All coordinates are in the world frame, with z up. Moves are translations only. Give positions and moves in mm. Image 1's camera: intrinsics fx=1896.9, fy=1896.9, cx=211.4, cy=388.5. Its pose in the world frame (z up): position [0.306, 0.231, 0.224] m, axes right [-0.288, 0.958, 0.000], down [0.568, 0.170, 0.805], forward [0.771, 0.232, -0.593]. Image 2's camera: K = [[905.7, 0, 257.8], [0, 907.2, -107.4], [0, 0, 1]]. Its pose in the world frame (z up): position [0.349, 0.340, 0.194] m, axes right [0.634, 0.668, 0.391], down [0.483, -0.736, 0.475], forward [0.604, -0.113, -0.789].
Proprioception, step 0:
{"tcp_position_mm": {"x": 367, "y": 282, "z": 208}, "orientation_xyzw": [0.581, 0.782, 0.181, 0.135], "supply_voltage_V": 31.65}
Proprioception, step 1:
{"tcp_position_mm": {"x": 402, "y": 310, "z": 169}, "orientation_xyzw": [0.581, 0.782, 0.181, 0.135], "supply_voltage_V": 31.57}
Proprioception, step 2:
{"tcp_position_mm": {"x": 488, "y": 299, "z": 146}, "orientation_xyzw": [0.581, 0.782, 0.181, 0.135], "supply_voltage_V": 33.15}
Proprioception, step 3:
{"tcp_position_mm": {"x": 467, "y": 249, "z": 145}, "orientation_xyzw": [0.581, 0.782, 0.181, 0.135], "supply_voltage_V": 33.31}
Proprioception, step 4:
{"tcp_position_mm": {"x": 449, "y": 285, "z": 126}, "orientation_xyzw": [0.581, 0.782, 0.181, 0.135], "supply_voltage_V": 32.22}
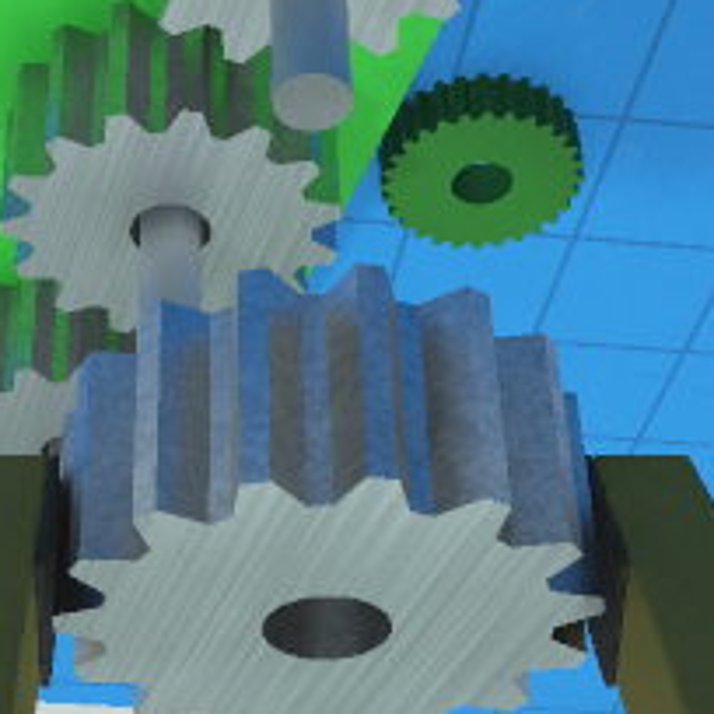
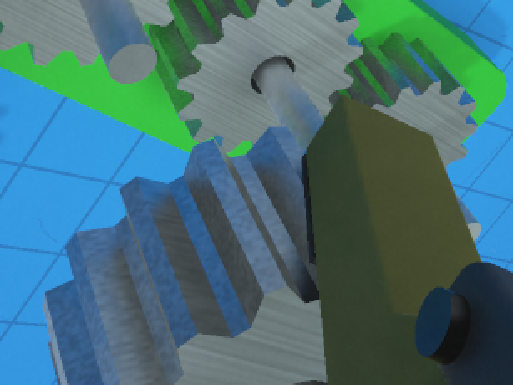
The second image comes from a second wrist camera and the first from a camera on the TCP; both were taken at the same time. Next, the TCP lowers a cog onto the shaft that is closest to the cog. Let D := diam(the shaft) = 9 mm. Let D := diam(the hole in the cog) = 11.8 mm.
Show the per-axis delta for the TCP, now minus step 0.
{"x": 82, "y": 3, "z": -82}

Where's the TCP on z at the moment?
126

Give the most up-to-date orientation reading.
[0.581, 0.782, 0.181, 0.135]

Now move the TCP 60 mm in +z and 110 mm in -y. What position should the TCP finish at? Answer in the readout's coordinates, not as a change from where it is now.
{"x": 449, "y": 175, "z": 186}

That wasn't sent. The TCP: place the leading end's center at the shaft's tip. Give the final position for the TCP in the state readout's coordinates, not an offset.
{"x": 448, "y": 286, "z": 82}
